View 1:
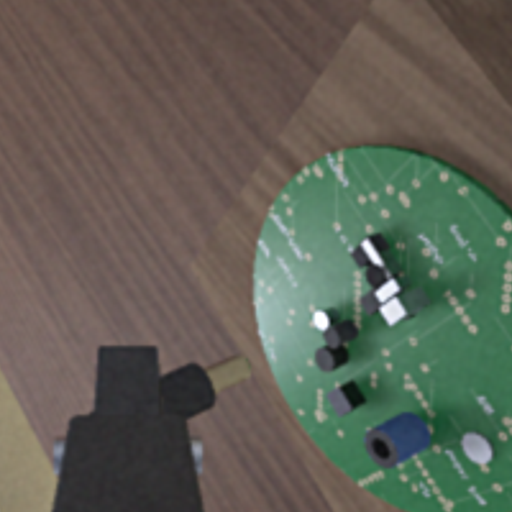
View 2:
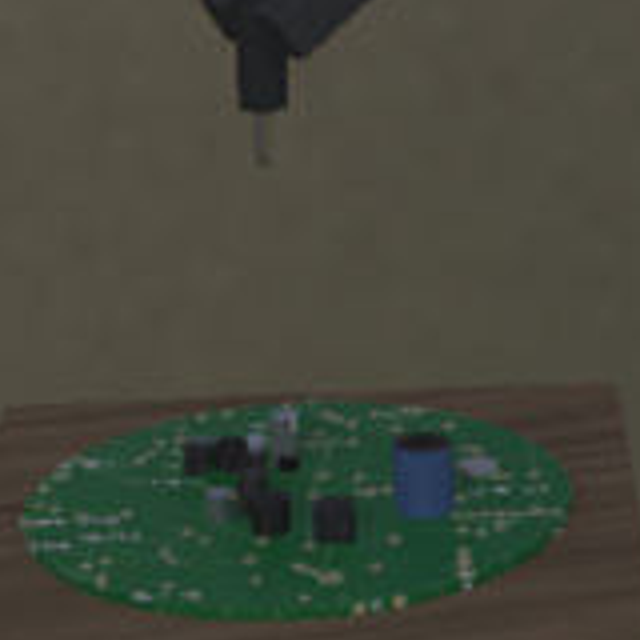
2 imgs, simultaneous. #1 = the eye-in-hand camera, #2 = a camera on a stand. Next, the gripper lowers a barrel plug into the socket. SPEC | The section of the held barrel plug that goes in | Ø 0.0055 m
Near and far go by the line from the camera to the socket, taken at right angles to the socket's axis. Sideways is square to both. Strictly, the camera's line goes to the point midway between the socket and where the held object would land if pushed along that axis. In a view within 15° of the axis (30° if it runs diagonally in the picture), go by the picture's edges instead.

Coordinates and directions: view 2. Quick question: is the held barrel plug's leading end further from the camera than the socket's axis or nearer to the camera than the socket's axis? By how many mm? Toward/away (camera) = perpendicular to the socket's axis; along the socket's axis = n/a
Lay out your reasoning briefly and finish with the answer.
View 2: leading end at [265, 162], socket at [421, 442]
View 1: leading end at [244, 365], socket at [380, 448]
Let g be the gap along the axis, d the offset away from view 2's camera, and s the offset to the right in view 2
s ≈ -25.7 mm
In view 2 it looks 52.3 mm out along the axis: 0.94 g + 0.34 d + 0.01 s = 52.3
In view 1 it looks 13.6 mm out along the axis: 0.77 g - 0.63 d - 0.01 s = 13.6
Solving: g = 44.1 mm, d = 32.7 mm
Answer: 32.7 mm further
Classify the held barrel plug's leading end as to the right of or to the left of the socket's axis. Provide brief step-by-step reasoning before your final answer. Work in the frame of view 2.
Leading end at [265, 162], socket at [421, 442]
Gap along the axis ≈ 44.0 mm
Pushed straight in, it lands at [279, 388]
Its miss has a component of 138.9 px to the left
Scale that way ≈ 5.41 px/mm
Offset = 138.9 / 5.41 = 25.7 mm
Answer: left
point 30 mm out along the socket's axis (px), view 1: [292, 497]
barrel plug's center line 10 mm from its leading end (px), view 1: [204, 383]
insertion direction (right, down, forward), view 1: [0.85, -0.31, 0.43]
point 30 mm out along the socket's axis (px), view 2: [412, 279]
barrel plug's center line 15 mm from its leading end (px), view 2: [262, 85]
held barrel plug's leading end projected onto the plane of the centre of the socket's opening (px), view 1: [396, 301]
